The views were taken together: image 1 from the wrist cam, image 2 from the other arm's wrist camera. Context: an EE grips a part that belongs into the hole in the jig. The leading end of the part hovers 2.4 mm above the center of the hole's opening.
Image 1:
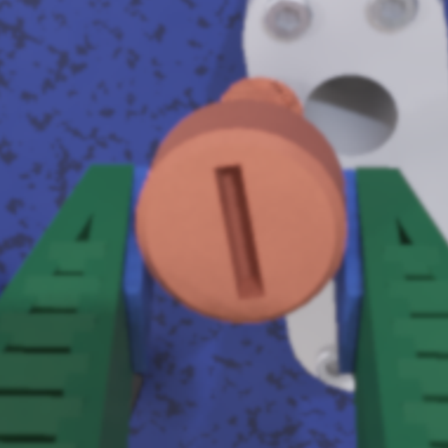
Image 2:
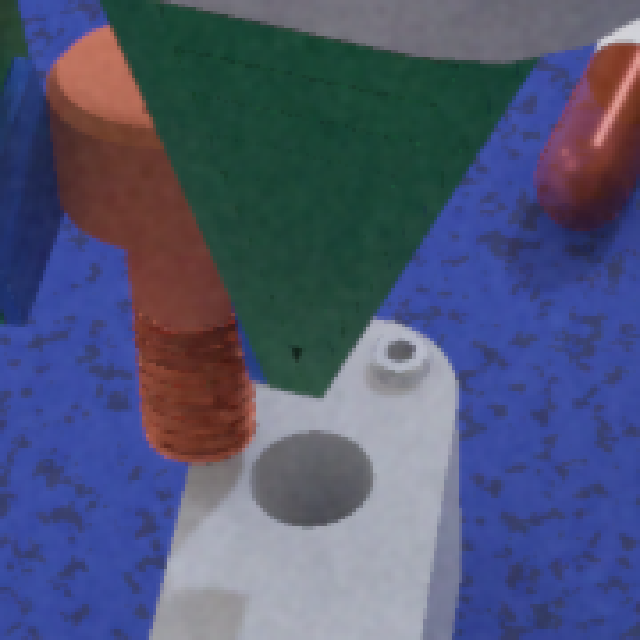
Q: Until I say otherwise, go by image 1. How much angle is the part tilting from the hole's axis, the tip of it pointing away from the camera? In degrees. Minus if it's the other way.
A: 11
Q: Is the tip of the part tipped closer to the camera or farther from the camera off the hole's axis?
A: Farther
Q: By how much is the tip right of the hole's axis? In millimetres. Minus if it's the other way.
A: -10.2
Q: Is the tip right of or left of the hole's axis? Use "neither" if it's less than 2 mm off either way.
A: Left
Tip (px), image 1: (260, 116)
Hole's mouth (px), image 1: (350, 115)
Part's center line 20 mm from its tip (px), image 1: (248, 182)
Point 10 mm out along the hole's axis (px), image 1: (350, 162)
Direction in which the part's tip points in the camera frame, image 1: [0.09, -0.27, 0.96]
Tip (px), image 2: (200, 431)
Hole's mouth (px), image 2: (311, 478)
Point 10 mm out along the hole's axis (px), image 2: (301, 395)
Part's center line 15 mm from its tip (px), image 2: (188, 276)
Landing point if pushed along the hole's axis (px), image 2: (204, 450)
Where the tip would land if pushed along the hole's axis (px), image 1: (261, 106)
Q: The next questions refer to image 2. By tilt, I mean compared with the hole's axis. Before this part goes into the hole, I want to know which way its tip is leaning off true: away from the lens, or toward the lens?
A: Toward the lens
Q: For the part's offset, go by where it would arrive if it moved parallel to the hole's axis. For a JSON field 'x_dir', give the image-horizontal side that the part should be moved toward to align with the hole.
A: right
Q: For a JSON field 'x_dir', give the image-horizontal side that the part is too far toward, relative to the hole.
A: left
